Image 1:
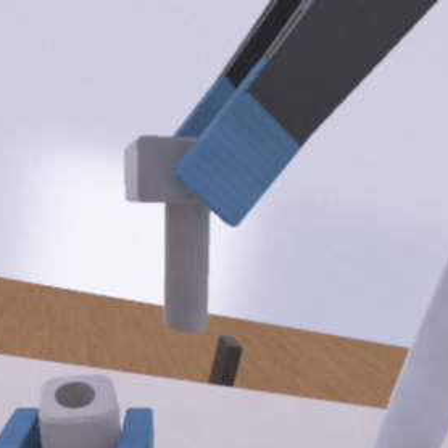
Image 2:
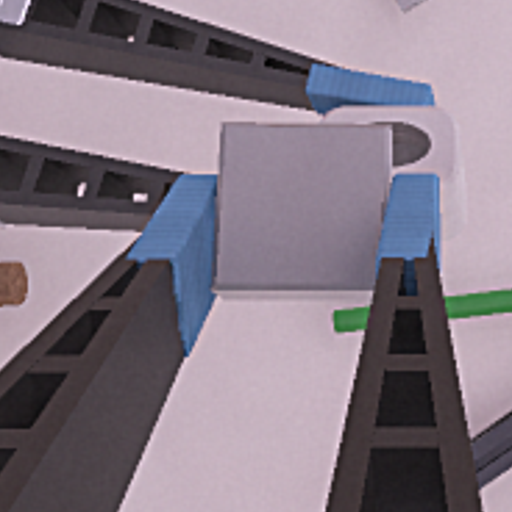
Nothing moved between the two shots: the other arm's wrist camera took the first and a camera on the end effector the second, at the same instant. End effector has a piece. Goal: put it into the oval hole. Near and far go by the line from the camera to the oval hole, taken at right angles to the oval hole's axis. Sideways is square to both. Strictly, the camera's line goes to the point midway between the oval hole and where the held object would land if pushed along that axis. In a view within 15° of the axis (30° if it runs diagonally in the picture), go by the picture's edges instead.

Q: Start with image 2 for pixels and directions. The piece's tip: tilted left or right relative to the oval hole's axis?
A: left
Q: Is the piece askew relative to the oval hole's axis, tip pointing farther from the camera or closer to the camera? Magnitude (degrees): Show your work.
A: If it were straight, the piece would be seen about 15° from end-on
It's seen about 11° from end-on
Its back end leans 15 - 11 = 4° closer to the camera, so its tip points farther from the camera
Final answer: farther, 4°
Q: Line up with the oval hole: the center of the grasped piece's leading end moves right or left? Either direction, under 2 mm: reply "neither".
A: right
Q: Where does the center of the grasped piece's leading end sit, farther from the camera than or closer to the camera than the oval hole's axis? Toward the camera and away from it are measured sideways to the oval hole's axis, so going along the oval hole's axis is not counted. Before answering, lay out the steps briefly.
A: Image 2: tip at [325, 251], oval hole at [387, 144]
Image 1: tip at [185, 324], oval hole at [75, 394]
Let g be the gap along the axis, d the offset away from image 2's camera, and s the offset to the right in image 2
s ≈ -22.0 mm
In image 2 it looks -17.0 mm out along the axis: 0.33 g + 0.94 d + 0.13 s = -17.0
In image 1 it looks 15.9 mm out along the axis: 0.93 g - 0.16 d + 0.33 s = 15.9
Solving: g = 21.0 mm, d = -22.4 mm
Final answer: closer
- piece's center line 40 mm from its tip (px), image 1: [188, 163]
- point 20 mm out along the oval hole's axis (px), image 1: [69, 325]
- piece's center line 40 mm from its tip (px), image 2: [305, 210]
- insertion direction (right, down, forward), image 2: [0.02, 0.30, 0.95]
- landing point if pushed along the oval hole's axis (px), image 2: [340, 271]
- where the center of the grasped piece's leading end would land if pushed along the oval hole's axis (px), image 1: [186, 398]
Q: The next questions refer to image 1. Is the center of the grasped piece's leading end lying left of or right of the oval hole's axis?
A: right
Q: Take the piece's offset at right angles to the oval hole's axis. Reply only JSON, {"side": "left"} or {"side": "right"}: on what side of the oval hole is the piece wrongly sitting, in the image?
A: {"side": "right"}
